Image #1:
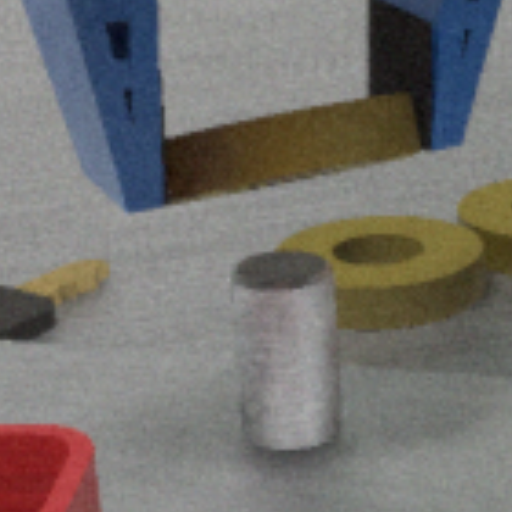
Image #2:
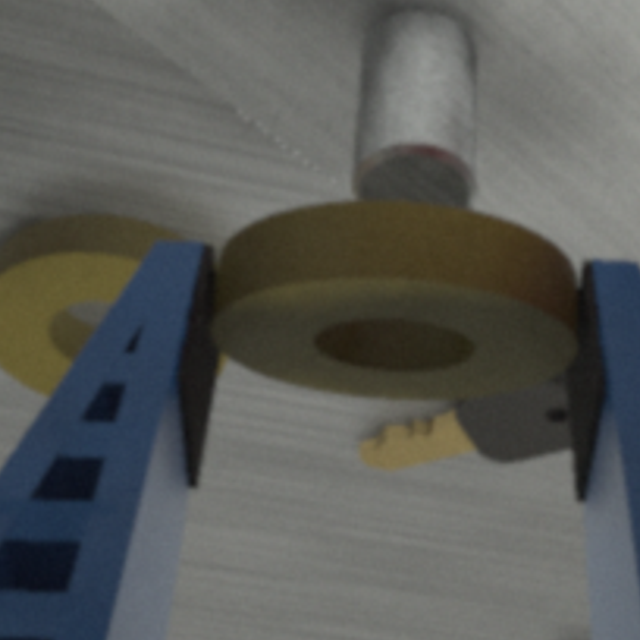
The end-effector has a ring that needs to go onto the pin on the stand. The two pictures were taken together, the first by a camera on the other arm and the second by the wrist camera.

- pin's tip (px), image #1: (280, 265)
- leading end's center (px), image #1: (284, 181)
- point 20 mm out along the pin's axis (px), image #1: (270, 114)
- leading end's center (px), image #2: (398, 274)
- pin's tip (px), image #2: (414, 195)
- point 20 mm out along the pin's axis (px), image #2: (409, 346)
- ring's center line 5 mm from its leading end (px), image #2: (396, 322)
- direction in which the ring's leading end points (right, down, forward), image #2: [0.03, -0.89, 0.45]
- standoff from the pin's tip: 11.0 mm
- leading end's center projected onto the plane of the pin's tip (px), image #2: (402, 194)
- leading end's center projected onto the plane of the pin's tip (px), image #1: (289, 264)
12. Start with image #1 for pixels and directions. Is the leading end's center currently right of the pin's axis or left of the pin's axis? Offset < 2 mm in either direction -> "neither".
neither
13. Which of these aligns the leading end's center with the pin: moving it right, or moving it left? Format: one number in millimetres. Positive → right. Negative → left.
-1.2
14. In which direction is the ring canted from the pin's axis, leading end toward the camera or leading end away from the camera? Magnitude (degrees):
19 degrees toward
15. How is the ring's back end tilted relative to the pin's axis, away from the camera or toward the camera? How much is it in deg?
19 degrees away
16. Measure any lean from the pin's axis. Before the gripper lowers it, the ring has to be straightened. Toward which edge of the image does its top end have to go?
Right
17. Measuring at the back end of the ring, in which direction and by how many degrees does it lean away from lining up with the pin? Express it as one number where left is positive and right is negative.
+7°
